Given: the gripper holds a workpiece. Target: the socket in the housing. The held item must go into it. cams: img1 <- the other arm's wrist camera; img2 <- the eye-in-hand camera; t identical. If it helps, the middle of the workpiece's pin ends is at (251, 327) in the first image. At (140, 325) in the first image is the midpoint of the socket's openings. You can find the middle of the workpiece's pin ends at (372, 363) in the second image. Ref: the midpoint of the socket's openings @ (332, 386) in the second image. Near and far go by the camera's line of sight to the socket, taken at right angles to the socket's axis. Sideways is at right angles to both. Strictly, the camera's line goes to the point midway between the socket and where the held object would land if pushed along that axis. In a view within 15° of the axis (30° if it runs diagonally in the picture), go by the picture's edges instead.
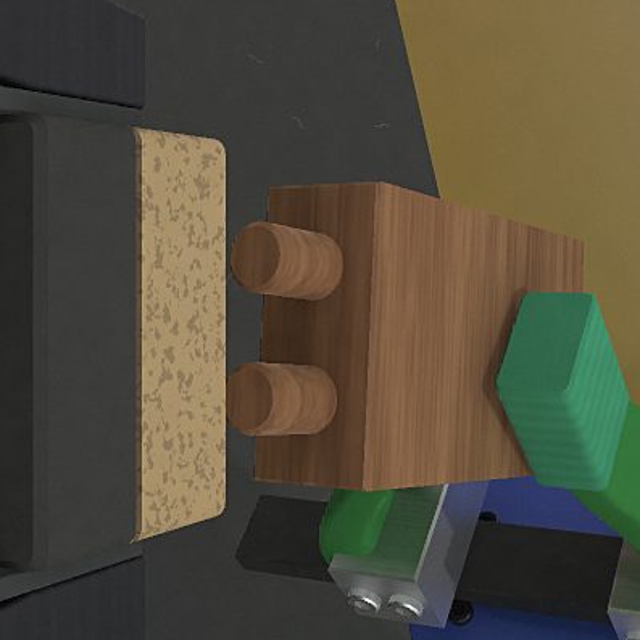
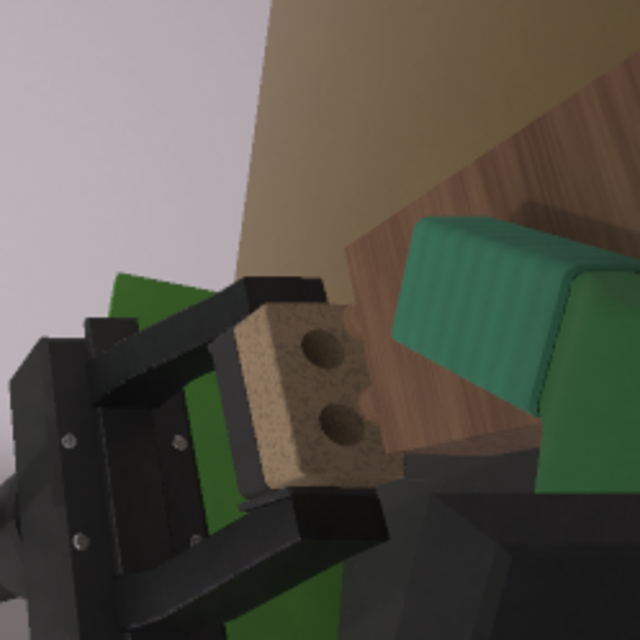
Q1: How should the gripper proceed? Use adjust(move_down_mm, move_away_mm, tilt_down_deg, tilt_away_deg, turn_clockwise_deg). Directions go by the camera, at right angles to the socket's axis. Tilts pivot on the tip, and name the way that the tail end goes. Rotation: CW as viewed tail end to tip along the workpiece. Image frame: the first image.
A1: adjust(-1.1, 2.4, -6, 4, 0)

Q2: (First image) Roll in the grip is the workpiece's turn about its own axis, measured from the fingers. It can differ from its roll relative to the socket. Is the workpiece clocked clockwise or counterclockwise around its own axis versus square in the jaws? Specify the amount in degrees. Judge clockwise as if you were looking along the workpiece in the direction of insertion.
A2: Clockwise, 1°
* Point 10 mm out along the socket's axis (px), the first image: (196, 321)
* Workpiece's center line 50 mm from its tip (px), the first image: (455, 346)
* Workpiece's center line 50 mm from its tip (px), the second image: (582, 280)
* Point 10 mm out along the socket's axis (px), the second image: (361, 371)
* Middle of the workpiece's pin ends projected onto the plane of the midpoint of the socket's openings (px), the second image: (321, 390)
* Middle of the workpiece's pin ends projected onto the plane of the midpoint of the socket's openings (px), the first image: (160, 334)

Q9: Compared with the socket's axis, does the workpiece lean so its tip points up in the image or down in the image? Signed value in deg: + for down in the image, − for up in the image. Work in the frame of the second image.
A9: -3

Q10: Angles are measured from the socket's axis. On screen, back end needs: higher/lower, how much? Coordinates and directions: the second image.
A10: Higher, 3°
